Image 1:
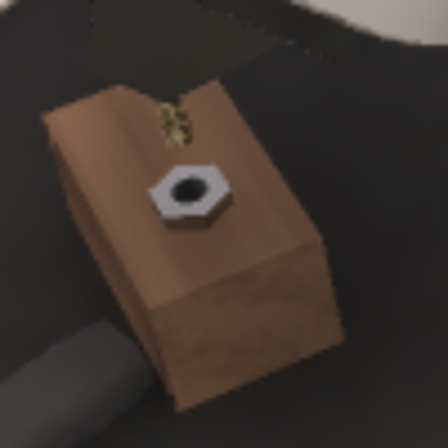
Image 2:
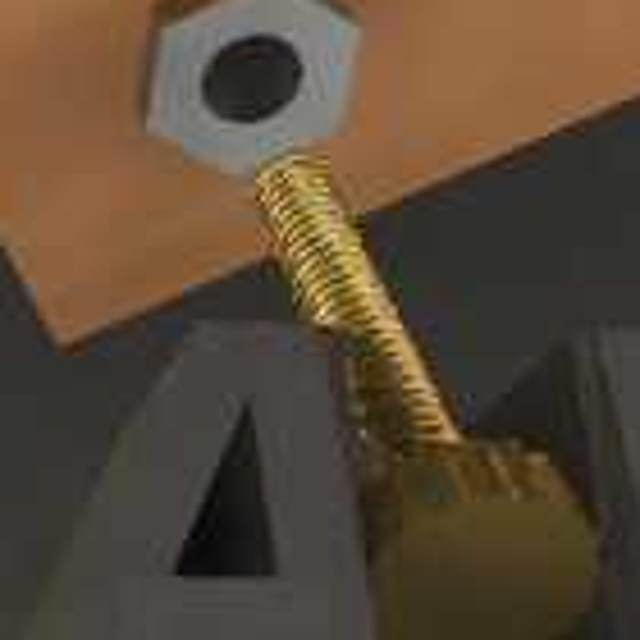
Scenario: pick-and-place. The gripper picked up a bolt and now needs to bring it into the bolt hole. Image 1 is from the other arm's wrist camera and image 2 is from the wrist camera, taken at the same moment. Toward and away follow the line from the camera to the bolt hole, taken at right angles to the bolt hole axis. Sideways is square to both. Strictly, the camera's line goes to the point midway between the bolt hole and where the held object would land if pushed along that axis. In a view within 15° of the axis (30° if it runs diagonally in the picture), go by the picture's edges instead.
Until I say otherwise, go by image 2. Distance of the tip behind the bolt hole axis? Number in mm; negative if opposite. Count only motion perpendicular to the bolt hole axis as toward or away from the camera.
+0.3

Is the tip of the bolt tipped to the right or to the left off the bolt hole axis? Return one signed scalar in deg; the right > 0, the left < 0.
0.0
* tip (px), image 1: [179, 139]
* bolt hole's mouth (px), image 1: [189, 190]
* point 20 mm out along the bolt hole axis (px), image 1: [162, 84]
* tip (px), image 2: [290, 186]
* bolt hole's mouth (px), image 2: [251, 79]
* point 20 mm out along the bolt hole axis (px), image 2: [350, 286]
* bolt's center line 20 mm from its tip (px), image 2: [402, 427]
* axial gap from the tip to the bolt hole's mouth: 10.1 mm
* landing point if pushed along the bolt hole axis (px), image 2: [245, 88]
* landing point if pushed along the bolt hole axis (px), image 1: [193, 191]
